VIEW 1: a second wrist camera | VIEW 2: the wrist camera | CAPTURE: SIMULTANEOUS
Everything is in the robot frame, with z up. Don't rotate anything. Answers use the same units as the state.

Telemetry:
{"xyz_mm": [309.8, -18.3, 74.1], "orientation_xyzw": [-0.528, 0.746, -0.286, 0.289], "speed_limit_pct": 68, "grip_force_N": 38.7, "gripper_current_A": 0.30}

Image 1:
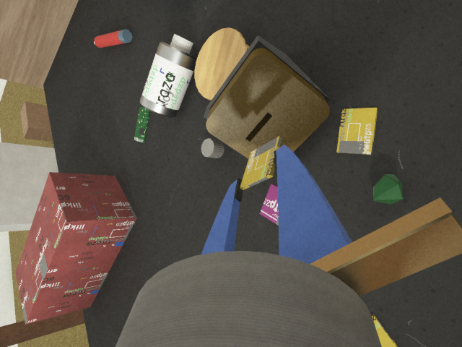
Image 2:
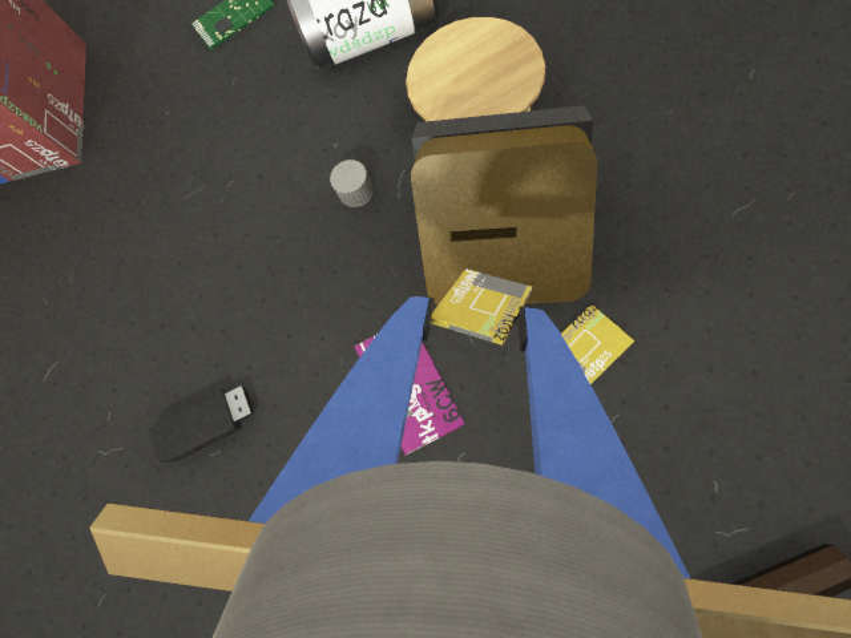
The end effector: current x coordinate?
309.8

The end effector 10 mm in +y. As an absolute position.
[309.8, -8.3, 74.1]
